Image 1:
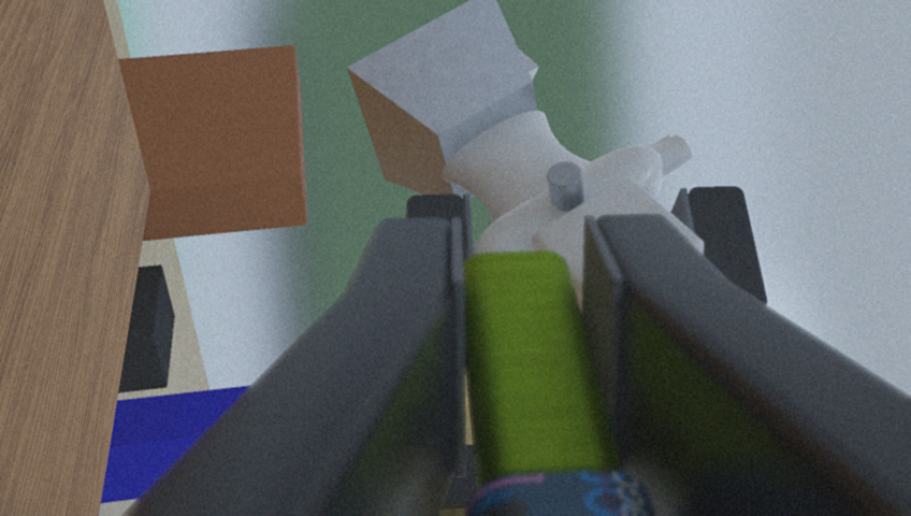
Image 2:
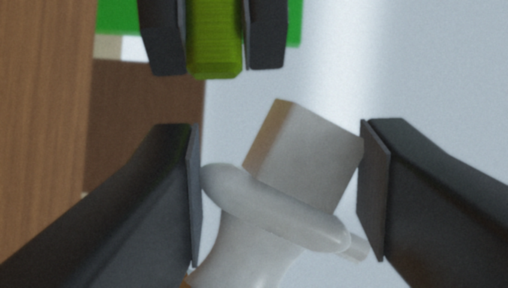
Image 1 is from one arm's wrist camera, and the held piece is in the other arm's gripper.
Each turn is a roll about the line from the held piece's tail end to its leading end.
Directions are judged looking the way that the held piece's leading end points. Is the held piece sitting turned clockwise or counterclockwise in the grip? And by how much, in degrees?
12° clockwise

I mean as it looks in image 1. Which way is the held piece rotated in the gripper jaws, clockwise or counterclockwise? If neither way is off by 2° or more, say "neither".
counterclockwise

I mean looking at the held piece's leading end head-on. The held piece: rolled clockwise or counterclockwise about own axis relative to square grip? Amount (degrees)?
12° counterclockwise
